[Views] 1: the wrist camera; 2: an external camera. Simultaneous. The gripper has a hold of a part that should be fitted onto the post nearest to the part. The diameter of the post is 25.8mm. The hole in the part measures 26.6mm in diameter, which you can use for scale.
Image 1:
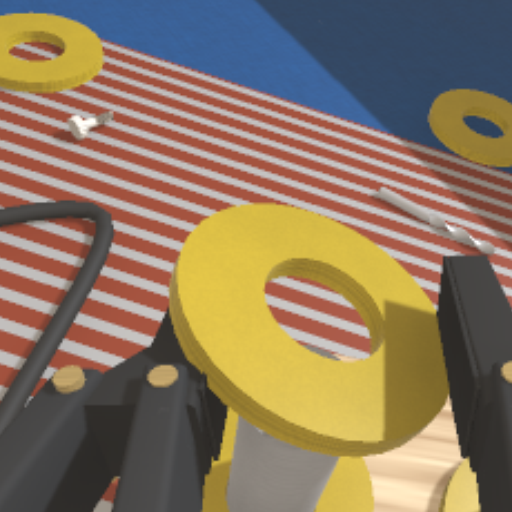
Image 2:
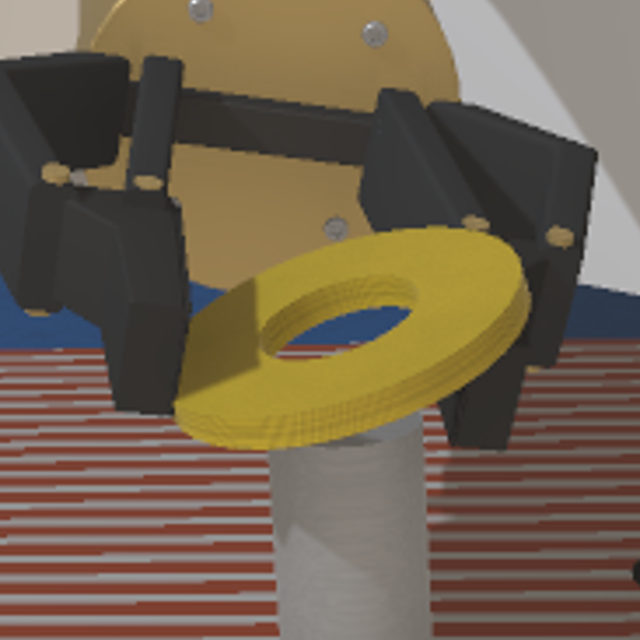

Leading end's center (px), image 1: (314, 324)
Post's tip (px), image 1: (303, 394)
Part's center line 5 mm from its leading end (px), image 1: (325, 308)
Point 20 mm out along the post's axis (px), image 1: (319, 342)
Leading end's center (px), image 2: (348, 348)
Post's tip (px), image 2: (344, 421)
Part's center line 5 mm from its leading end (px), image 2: (339, 320)
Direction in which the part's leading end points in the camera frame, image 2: [0.29, 0.86, 0.42]
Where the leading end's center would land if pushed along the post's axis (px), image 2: (353, 436)
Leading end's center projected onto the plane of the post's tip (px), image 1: (303, 363)
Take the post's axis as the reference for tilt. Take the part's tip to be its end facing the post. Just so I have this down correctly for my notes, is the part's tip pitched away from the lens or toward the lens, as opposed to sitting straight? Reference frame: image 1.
Toward
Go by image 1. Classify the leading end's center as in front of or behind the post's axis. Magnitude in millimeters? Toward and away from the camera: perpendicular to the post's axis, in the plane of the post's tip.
7.7 mm behind
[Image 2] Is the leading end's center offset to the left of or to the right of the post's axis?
Right
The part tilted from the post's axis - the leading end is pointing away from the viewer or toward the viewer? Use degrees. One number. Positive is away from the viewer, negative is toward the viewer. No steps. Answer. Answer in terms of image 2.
9
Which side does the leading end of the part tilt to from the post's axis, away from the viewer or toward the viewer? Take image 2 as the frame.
Away
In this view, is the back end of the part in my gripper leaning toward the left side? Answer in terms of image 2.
Yes
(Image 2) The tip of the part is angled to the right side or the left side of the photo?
It is angled to the right side.
